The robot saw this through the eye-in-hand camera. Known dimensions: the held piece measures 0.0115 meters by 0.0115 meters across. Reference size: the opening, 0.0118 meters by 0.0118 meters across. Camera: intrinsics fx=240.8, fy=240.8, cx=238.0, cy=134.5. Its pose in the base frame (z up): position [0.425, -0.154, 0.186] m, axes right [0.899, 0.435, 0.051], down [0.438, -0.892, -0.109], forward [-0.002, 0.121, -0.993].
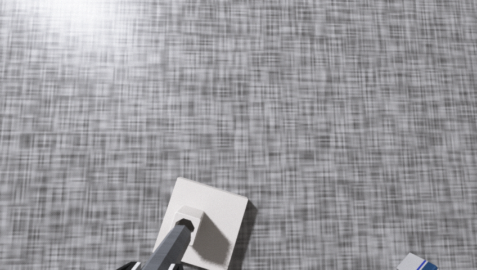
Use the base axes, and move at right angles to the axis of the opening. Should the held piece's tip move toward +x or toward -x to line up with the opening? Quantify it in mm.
-x, 0.3 mm

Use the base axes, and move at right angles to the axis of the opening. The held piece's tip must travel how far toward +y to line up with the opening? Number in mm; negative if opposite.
-0.7

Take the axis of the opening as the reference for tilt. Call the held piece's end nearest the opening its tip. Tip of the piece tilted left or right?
Right

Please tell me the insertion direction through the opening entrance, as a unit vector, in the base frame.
[0.00, 0.00, -1.00]

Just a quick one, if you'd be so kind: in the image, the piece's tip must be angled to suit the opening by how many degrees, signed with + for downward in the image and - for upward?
+6°

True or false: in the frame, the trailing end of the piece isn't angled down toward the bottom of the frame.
False

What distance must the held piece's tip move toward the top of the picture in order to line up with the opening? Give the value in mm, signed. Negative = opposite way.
-0.5

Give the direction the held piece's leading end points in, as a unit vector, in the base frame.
[0.01, 0.12, -0.99]

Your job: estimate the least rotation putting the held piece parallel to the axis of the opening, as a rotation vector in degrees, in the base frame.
[-7, 1, 0]

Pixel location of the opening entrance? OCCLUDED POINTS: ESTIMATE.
(183, 229)

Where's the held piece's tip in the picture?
(180, 235)

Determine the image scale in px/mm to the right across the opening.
1.7

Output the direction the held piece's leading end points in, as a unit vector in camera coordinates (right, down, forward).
[0.01, 0.01, 1.00]

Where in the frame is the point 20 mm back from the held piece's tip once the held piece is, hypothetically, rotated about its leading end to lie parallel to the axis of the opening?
(172, 248)

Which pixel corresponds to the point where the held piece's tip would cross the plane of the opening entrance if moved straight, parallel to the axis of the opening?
(184, 228)

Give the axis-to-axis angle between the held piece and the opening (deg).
7 degrees
